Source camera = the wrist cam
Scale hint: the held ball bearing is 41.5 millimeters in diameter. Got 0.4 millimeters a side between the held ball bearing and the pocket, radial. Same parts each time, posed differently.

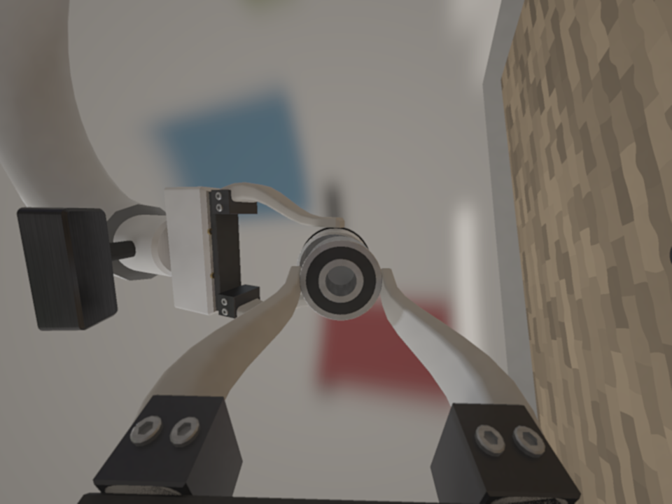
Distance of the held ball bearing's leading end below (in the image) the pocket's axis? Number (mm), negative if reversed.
+0.3
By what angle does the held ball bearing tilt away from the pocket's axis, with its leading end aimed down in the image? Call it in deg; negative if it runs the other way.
+0.8
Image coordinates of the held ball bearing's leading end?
(340, 271)
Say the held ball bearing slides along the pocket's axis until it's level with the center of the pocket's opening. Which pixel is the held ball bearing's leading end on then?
(340, 270)

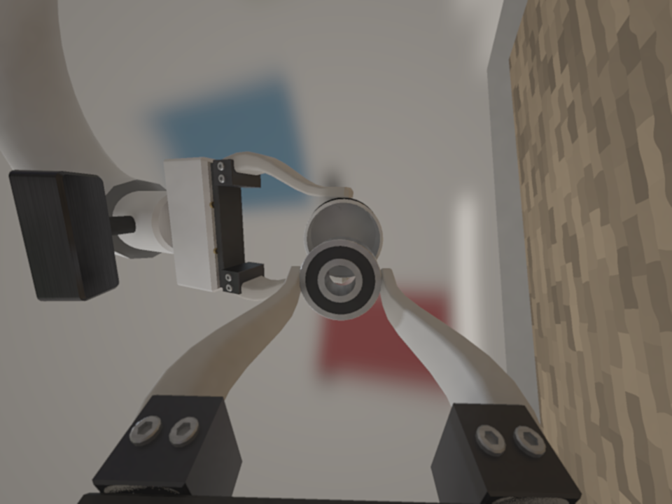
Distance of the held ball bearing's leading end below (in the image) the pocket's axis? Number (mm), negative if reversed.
+18.5
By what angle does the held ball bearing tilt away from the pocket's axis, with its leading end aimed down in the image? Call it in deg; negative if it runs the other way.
+3.9
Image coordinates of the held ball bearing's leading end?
(342, 272)
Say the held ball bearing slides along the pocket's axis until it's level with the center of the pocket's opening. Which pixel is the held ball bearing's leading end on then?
(342, 271)

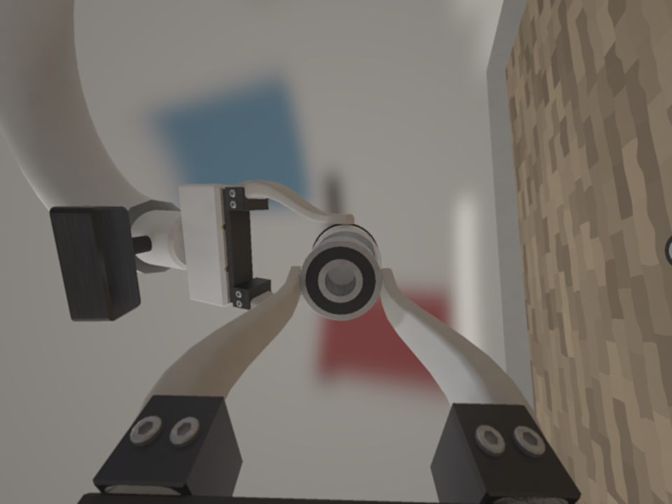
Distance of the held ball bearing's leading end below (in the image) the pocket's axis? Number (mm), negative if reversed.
+1.1
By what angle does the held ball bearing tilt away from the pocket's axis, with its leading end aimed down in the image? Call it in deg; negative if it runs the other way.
+2.6
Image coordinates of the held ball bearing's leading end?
(341, 271)
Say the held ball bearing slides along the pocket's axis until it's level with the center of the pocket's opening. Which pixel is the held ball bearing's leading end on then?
(341, 265)

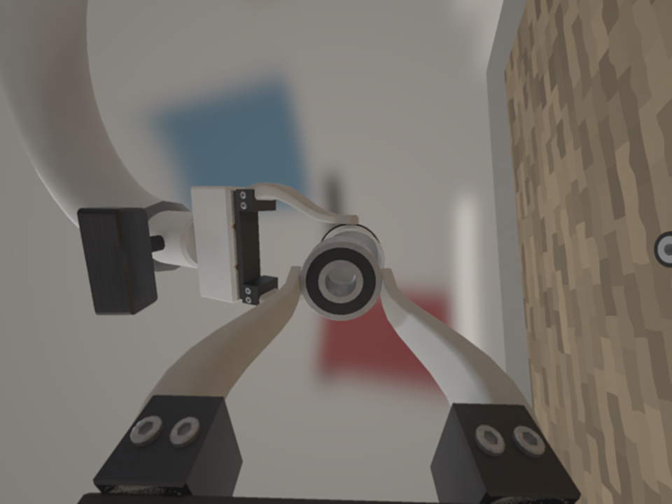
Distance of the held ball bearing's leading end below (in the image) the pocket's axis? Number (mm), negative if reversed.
-0.1
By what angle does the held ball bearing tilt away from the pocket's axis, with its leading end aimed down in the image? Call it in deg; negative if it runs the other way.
+0.8
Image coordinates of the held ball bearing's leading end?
(341, 271)
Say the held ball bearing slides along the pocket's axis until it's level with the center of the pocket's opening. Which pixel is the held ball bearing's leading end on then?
(341, 261)

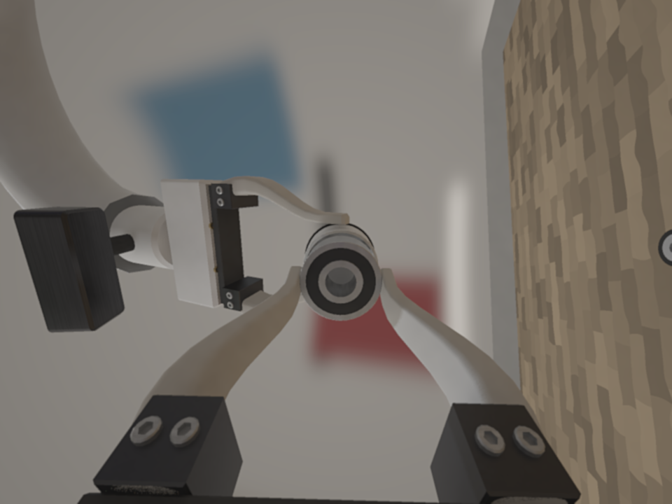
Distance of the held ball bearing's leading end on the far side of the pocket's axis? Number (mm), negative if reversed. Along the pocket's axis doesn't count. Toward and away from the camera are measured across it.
+0.2
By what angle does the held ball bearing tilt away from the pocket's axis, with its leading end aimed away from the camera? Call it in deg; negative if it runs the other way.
+3.3
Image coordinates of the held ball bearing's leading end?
(341, 271)
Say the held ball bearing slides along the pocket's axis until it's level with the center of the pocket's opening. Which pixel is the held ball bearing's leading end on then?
(340, 267)

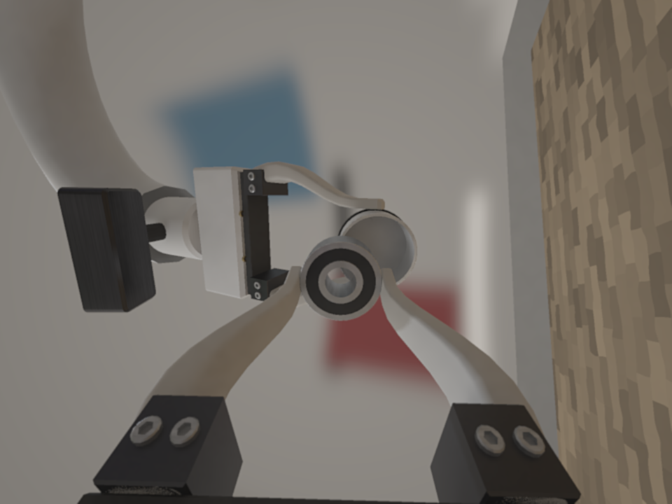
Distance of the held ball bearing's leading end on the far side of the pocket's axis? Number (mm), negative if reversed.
+7.8
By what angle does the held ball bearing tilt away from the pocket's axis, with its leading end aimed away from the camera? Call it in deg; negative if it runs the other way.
+0.4
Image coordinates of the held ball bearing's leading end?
(341, 270)
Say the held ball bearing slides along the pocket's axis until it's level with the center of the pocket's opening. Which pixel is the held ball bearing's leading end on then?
(341, 270)
